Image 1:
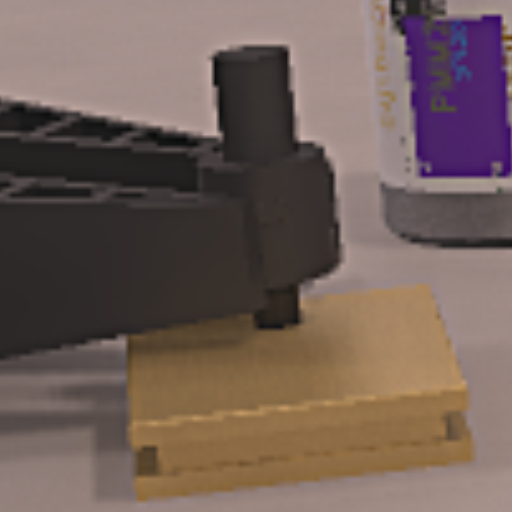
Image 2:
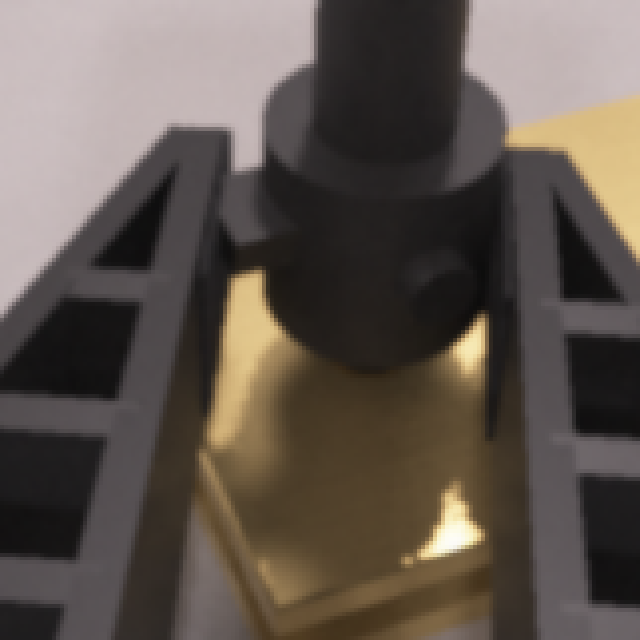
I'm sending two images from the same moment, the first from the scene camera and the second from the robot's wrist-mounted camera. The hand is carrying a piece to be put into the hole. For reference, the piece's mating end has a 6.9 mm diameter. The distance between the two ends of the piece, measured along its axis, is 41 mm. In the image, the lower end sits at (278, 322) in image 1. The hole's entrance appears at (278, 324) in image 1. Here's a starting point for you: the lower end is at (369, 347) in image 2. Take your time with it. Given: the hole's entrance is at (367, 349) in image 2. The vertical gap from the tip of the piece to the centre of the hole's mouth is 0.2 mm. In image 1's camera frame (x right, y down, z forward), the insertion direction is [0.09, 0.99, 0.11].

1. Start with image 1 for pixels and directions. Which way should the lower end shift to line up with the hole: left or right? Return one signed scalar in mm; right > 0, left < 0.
0.0
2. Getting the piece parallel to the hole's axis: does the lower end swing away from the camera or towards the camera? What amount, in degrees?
towards, 1 degree
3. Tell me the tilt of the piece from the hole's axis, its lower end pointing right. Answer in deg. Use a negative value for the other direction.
0
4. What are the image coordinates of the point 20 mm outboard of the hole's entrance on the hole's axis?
(265, 192)
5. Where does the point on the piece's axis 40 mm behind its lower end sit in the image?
(250, 59)
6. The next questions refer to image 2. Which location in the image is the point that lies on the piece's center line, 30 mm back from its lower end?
(388, 72)
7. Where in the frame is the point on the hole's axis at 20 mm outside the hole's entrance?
(376, 175)
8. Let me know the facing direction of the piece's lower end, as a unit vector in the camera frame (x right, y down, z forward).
[0.00, 0.75, 0.67]
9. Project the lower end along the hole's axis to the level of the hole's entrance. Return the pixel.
(369, 349)
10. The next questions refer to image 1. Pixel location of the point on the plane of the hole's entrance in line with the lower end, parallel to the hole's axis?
(278, 324)
